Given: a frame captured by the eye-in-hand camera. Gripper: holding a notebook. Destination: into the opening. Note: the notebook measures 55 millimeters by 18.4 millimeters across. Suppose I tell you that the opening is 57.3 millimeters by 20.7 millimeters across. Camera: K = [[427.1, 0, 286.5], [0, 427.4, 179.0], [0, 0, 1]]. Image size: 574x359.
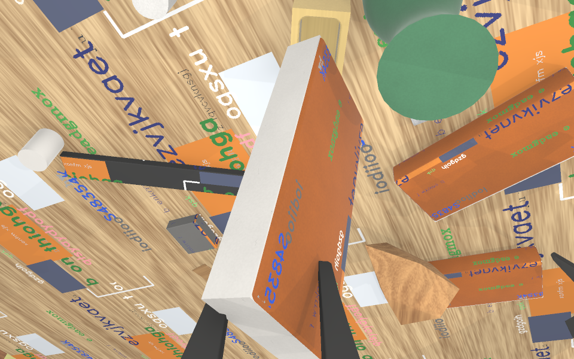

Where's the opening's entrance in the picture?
(315, 70)

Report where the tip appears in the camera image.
(328, 87)

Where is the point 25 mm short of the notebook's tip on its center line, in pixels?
(320, 121)

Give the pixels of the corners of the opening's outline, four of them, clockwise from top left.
(300, 16), (341, 19), (328, 116), (294, 112)

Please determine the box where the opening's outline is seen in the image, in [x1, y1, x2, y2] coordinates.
[294, 16, 341, 116]

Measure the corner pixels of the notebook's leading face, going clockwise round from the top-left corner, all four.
(288, 47), (320, 35), (363, 122), (334, 129)

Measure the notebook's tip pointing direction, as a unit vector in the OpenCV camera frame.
[0.20, -0.76, 0.62]

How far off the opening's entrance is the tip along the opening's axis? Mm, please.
26 mm

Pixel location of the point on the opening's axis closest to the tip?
(313, 95)

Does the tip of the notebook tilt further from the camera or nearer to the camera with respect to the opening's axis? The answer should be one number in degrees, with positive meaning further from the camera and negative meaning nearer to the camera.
-9

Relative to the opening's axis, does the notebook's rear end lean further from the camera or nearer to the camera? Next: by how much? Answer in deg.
further, 9°

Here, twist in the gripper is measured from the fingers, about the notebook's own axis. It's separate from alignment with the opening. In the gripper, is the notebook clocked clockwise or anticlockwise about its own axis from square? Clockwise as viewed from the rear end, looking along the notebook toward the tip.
anticlockwise

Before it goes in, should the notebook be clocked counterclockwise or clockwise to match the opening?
clockwise

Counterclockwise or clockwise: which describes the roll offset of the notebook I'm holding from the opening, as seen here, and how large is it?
Counterclockwise, 29°.

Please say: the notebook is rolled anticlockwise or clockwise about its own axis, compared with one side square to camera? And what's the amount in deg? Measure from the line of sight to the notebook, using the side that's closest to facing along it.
anticlockwise, 34°

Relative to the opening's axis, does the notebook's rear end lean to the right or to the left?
left

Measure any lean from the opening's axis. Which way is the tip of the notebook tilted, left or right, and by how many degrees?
Right, 5 degrees

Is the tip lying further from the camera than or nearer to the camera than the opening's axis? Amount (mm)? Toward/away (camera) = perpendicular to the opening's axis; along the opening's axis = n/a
nearer, 5 mm

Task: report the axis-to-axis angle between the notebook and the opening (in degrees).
10°

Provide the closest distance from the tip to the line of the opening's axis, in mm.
9 mm
